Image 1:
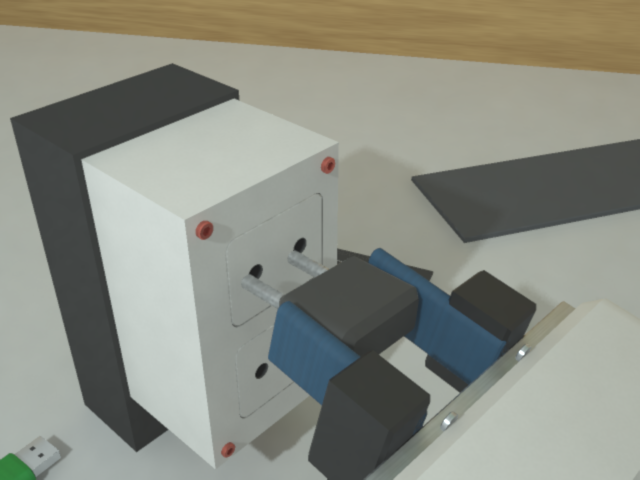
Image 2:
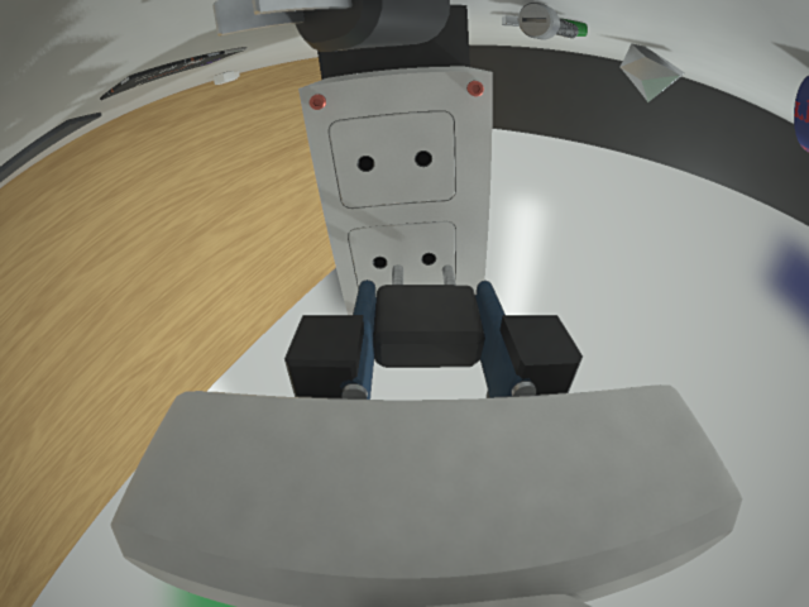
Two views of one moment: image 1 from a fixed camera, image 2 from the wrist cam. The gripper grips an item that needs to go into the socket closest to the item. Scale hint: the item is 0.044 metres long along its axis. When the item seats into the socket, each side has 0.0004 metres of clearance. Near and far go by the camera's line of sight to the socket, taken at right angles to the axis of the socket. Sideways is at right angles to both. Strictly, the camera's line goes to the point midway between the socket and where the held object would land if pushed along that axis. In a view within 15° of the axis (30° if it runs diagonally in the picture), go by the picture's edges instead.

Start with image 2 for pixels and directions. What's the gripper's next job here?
Turn the item 4.8° anticlockwise, as seen from its back end. Shift the item 6.9 mm to the left and 2.0 mm nearer to the camera. Then guide it straight in.
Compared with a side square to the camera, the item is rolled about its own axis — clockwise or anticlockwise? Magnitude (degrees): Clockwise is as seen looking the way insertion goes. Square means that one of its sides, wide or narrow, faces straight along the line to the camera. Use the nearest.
5.7° clockwise
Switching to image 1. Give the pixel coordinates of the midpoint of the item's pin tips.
[269, 268]
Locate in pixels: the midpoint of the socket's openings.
[278, 259]
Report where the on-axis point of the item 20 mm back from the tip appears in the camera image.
[319, 296]
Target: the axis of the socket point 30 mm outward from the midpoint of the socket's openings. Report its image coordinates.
[352, 301]
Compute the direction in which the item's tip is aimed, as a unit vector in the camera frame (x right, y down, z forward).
[-0.74, -0.38, 0.55]
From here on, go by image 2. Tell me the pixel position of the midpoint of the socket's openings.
[404, 260]
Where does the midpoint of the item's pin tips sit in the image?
[422, 268]
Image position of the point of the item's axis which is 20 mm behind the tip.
[425, 302]
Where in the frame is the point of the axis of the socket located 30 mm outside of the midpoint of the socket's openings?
[405, 313]
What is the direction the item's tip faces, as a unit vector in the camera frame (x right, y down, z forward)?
[0.00, -0.67, 0.74]
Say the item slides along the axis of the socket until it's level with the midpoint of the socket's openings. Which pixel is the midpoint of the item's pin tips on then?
[422, 263]
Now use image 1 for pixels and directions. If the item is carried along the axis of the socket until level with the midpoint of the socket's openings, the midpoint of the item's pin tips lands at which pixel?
[261, 263]
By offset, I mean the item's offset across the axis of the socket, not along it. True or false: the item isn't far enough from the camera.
True
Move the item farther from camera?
Yes
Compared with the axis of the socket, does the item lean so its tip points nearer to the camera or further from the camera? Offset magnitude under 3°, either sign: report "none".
none
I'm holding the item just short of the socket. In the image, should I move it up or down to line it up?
up
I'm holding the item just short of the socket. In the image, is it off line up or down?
down
